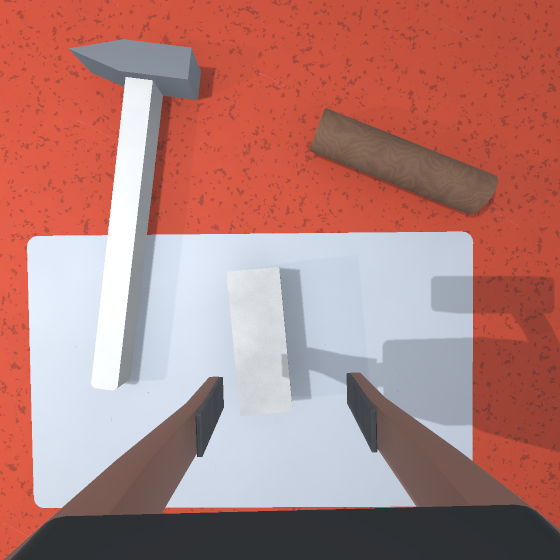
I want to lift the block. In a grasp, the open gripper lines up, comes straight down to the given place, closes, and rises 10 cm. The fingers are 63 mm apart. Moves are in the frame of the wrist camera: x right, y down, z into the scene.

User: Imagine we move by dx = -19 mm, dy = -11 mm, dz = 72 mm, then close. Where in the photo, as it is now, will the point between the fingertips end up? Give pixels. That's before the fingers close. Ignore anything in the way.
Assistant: (259, 338)

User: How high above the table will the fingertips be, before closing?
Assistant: 24 mm

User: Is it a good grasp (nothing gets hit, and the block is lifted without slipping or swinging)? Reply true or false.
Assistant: true
